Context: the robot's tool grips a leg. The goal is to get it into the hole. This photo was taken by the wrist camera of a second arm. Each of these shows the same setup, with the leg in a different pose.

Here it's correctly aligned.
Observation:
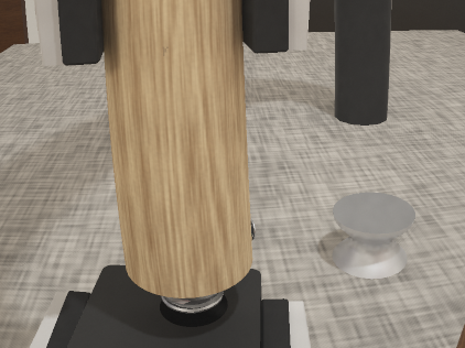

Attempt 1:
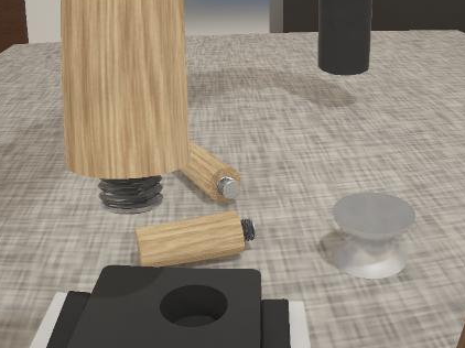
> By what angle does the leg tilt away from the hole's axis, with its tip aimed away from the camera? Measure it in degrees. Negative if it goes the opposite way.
-9
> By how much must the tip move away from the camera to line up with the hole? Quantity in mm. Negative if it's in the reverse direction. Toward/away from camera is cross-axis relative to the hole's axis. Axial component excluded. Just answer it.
-11
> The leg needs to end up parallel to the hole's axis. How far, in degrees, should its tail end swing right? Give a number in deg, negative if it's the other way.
-2
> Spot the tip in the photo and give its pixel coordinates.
(131, 203)
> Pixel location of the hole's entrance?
(193, 304)

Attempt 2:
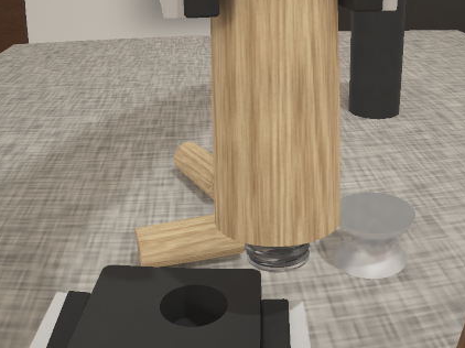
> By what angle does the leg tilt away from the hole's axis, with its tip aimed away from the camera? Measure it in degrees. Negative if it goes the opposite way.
-6
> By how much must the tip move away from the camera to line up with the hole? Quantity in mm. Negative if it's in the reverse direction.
-5
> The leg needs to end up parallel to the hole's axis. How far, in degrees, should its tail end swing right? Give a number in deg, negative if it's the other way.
0
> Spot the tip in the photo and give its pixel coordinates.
(278, 258)
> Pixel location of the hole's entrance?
(193, 304)

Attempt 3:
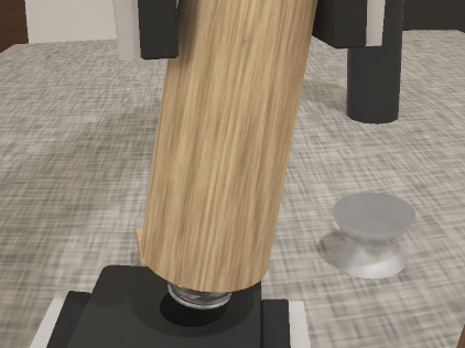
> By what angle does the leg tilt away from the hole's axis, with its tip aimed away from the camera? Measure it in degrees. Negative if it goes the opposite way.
-2
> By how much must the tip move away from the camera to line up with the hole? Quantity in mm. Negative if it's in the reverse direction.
1
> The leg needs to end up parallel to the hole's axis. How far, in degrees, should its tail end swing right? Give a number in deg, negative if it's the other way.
-11
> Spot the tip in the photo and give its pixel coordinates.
(199, 291)
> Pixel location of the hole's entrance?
(193, 304)

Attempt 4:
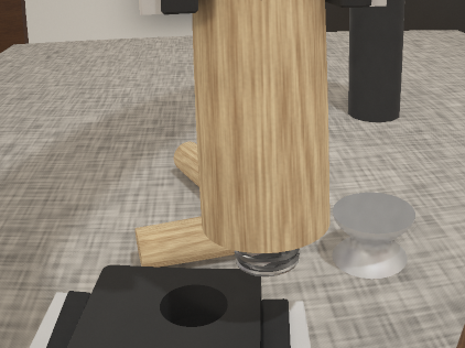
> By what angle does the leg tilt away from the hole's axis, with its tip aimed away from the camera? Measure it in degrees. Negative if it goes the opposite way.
-4
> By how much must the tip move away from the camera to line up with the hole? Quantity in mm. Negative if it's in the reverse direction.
-2
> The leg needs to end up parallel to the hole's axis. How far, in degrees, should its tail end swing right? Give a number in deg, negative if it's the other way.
1
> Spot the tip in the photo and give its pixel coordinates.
(267, 261)
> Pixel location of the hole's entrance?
(193, 304)
